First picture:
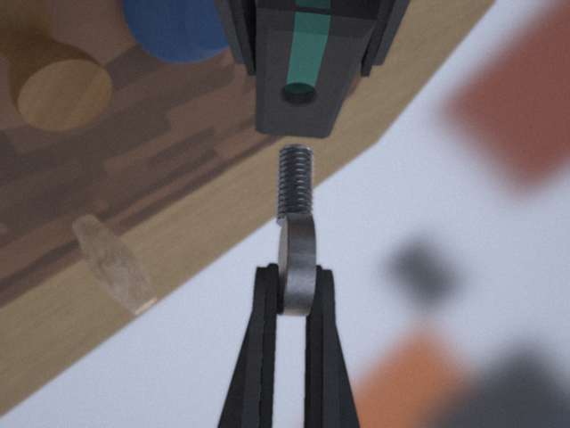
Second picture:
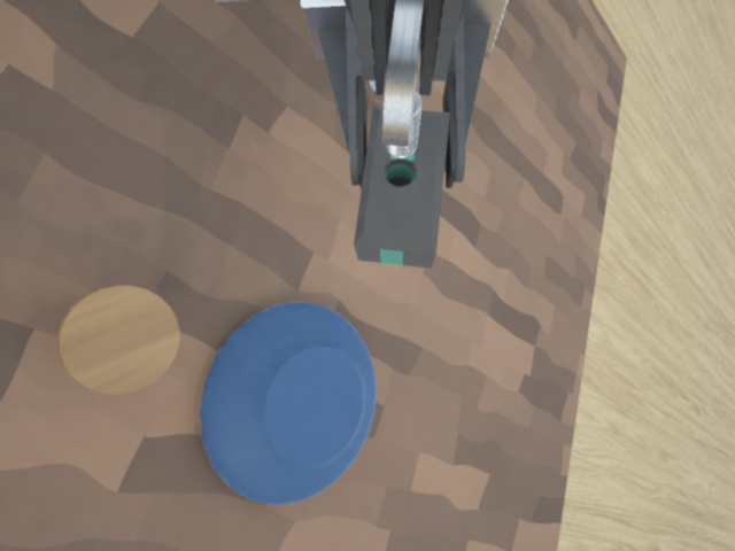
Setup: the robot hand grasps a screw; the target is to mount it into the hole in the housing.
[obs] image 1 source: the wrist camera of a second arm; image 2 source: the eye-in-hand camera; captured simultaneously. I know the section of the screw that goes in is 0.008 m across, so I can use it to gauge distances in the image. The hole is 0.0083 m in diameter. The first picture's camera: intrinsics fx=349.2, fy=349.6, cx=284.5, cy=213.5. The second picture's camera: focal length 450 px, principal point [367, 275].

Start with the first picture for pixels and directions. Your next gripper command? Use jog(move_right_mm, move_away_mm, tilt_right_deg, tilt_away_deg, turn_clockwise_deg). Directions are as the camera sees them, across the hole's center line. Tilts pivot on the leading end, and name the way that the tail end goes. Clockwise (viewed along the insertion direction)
jog(0.0, 0.0, 0, 0, 0)
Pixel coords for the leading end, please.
[296, 152]
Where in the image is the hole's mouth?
[298, 95]
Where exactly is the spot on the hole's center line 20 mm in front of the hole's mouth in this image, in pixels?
[295, 174]
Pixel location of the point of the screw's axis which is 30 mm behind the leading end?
[292, 291]
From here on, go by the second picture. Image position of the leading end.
[400, 143]
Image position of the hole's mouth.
[399, 171]
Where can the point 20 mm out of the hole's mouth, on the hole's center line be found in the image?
[401, 131]
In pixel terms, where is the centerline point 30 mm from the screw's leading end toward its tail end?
[403, 54]
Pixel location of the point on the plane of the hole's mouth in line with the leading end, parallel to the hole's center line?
[399, 171]
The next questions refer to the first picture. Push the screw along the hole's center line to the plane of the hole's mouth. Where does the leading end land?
[298, 95]
